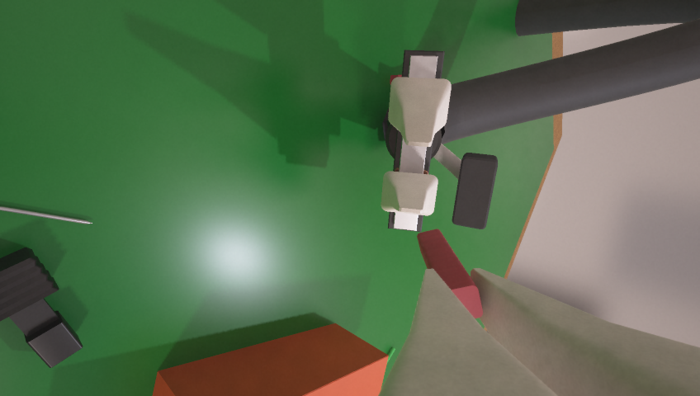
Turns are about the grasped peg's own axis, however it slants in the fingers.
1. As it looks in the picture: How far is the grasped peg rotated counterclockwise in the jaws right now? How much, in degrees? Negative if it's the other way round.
+15.5

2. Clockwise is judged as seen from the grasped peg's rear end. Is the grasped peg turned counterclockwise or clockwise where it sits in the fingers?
counterclockwise

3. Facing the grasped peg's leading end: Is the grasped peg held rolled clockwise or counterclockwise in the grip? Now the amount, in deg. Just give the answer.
15.5° clockwise
